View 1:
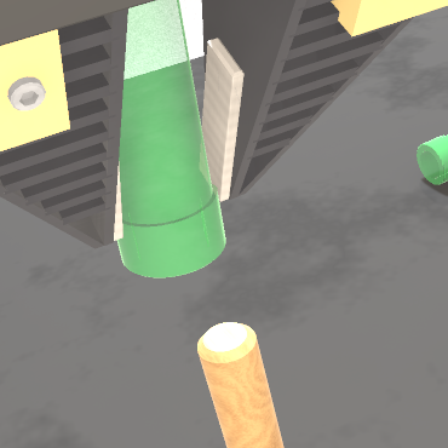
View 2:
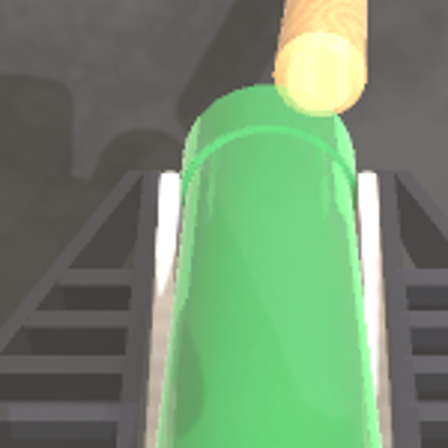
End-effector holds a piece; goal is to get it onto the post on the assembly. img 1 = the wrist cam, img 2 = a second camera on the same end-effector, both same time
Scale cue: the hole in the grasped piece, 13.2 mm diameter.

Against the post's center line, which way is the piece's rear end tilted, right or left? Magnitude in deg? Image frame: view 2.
4° right
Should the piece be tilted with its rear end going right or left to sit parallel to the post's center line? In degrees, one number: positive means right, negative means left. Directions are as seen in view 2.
-4
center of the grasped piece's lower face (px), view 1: [173, 248]
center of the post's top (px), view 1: [224, 336]
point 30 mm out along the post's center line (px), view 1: [189, 211]
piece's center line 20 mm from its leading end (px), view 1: [152, 150]
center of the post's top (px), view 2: [319, 80]
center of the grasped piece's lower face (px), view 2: [268, 161]
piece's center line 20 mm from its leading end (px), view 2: [268, 254]
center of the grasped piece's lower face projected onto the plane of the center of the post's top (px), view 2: [282, 77]
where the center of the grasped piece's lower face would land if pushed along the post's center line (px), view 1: [202, 346]
